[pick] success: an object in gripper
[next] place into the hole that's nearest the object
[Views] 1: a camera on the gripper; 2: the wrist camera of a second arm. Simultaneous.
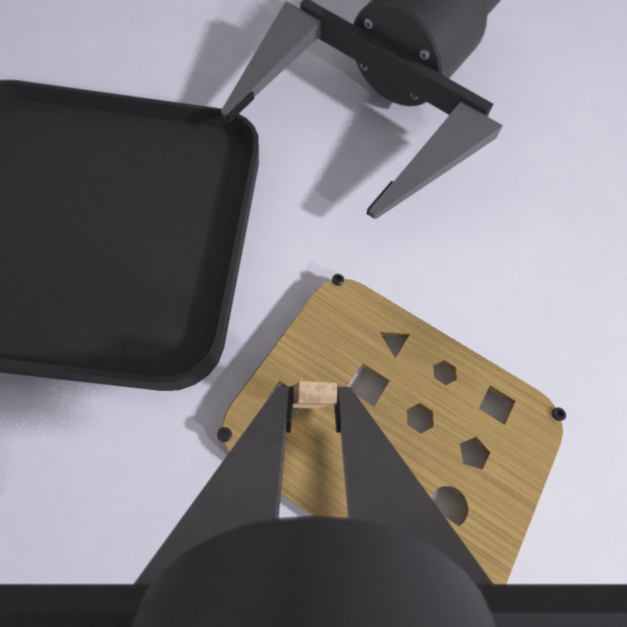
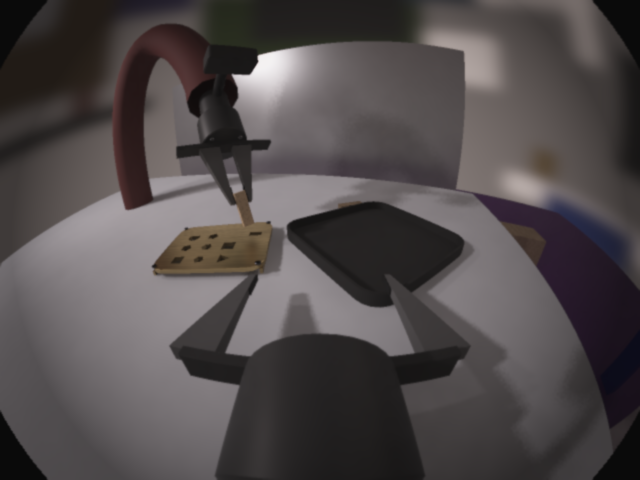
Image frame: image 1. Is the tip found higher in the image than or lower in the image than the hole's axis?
lower
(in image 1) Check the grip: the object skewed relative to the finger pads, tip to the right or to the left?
left
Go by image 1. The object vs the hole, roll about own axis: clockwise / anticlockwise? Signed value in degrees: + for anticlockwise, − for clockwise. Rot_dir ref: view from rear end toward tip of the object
33
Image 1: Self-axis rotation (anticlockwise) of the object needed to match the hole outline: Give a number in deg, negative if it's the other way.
-33
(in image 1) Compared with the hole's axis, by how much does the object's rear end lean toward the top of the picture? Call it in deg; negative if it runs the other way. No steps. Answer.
-11
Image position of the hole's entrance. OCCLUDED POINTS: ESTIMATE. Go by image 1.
(287, 397)
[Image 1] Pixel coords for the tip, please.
(300, 399)
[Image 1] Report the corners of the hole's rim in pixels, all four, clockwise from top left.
(279, 380), (306, 398), (295, 414), (267, 396)
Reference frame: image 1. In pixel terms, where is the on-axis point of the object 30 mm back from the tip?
(314, 393)
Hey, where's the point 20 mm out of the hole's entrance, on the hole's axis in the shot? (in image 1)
(289, 383)
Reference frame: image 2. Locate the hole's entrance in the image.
(255, 233)
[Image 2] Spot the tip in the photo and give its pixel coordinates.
(248, 224)
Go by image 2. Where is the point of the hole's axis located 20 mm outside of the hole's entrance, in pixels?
(252, 216)
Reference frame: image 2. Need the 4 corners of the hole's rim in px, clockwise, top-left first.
(250, 232), (262, 231), (261, 234), (248, 235)
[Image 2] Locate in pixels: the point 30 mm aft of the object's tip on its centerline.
(240, 197)
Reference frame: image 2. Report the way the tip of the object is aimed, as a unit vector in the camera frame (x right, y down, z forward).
[0.20, 0.90, 0.38]
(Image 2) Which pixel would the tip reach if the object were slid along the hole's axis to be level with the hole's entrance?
(250, 233)
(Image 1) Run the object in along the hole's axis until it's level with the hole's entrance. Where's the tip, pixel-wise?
(298, 405)
